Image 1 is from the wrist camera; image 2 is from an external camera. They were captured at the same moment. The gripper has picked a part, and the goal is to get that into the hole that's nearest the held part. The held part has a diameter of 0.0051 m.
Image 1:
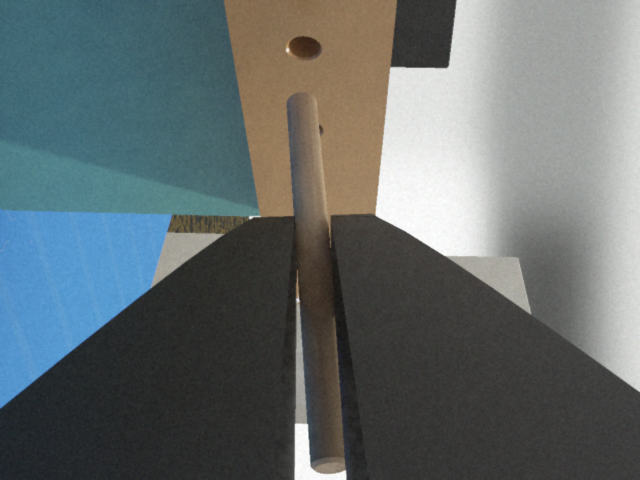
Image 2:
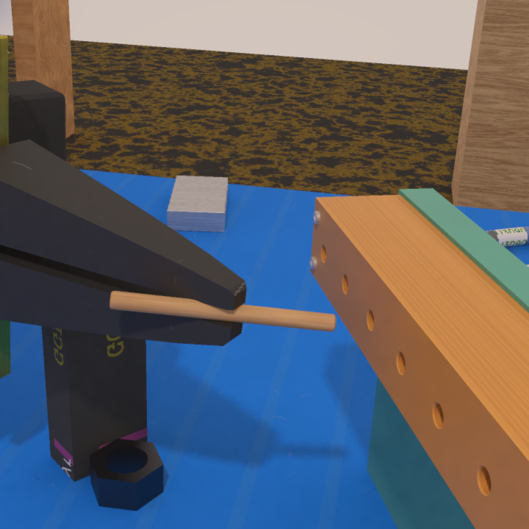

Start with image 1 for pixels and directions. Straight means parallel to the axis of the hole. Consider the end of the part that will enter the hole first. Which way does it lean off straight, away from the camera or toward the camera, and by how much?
Away from the camera, 8.6°
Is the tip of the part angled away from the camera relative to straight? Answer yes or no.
yes
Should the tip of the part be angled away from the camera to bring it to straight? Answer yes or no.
no
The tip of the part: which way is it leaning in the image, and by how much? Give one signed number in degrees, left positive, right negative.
5.6°
